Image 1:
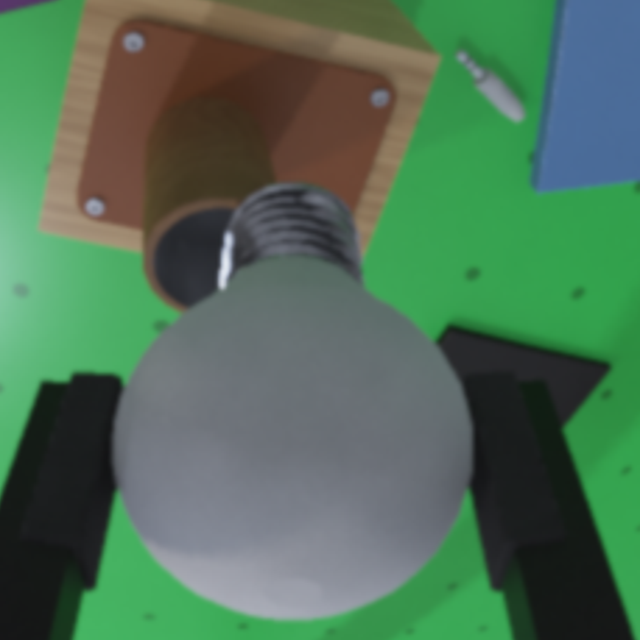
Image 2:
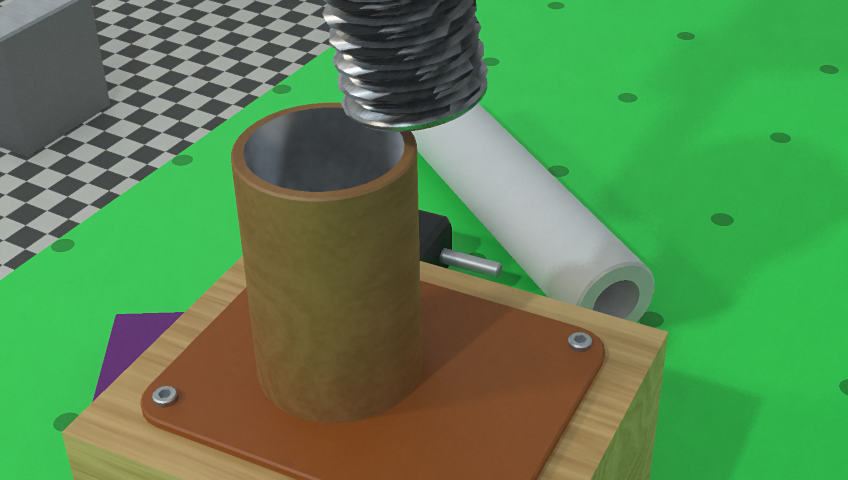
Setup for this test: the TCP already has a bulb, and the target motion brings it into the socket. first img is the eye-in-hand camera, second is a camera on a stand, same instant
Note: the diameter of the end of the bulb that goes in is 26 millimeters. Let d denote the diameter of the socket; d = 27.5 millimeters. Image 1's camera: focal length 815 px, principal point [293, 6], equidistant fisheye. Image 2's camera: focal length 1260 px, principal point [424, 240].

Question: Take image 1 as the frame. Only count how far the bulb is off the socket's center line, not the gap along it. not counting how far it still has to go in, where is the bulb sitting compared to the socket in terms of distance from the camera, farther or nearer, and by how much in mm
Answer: nearer, 7.6 mm
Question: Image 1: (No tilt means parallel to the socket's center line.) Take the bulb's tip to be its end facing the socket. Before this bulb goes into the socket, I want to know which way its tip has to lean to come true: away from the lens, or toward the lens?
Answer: Toward the lens
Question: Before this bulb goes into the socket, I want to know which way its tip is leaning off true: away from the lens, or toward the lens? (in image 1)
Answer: Away from the lens
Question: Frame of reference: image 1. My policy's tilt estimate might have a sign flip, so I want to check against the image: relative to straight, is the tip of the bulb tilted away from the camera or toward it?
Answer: The tip is tilted away from the camera.
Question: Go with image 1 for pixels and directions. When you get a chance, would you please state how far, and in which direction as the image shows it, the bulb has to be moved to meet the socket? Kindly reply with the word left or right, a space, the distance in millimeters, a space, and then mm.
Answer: left 15.7 mm
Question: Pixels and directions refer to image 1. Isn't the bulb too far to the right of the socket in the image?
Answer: Yes
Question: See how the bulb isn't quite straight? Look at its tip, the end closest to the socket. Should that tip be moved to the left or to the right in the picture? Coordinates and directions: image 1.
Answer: Left
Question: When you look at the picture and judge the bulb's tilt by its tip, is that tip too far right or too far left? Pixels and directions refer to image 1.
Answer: The tip is too far right.
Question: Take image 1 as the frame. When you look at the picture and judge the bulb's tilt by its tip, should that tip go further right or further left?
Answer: The tip should go further left.
